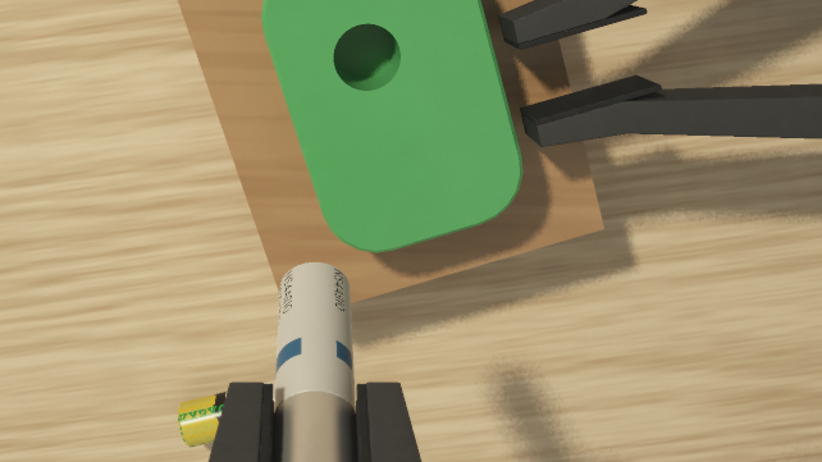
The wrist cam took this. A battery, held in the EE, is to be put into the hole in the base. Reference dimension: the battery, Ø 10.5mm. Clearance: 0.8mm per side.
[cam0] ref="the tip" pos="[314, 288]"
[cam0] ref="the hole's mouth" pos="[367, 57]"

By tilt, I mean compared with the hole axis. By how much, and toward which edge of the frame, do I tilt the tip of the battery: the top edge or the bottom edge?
18° toward the bottom edge
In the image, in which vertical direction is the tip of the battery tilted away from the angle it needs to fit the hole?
Up
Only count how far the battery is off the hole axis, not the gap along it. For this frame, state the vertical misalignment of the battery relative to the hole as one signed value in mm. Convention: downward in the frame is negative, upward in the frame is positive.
-29 mm
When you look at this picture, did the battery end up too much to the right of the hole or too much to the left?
left
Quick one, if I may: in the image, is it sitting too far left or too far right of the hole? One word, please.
left
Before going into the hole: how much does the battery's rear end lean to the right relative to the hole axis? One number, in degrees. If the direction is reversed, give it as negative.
-1
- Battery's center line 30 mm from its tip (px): [314, 445]
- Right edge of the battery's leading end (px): [348, 288]
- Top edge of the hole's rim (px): [367, 23]
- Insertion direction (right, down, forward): [-0.01, -0.27, 0.96]
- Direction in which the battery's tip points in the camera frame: [0.00, -0.55, 0.84]
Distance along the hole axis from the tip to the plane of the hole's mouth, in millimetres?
Hard to tell when looking along the axis: about 29 to 48 mm. A look from the side would help.
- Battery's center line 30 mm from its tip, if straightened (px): [317, 383]
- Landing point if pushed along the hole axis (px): [312, 210]
